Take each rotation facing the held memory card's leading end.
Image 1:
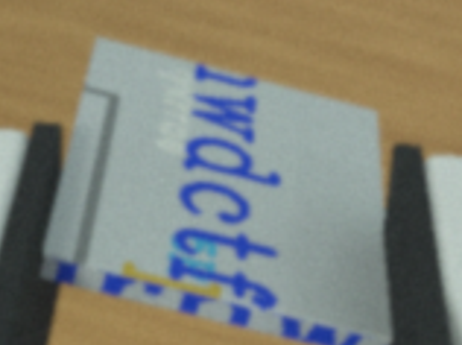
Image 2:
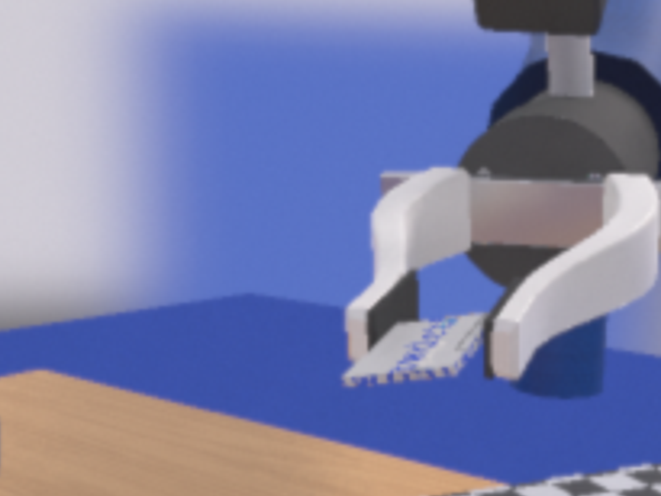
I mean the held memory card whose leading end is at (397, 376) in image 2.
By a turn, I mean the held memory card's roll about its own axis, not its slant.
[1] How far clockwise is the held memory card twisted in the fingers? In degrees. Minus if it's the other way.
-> -12
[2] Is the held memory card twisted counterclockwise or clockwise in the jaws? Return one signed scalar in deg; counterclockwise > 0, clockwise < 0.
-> 12
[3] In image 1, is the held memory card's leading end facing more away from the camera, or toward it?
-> Away
